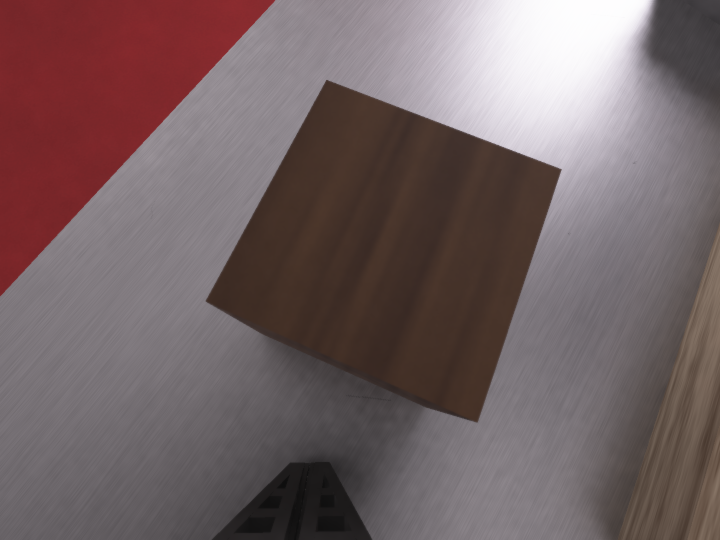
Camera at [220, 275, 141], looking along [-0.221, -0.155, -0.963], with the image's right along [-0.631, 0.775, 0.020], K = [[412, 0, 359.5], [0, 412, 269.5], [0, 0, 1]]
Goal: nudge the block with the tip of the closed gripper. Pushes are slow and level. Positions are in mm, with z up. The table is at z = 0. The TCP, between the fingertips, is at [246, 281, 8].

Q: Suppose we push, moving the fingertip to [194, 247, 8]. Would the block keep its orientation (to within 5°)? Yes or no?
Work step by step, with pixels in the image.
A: The push goes from [310, 472] to [334, 267].
In the image, it goes mostly up.
The center of mass is at [383, 267]. Projected to the push's height, it's at [379, 283].
The push's line passes left of the center of mass.
Pushing up, left of the center of mass, turns it clockwise.
Answer: No

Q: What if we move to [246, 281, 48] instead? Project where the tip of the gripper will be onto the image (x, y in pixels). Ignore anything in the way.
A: [290, 512]
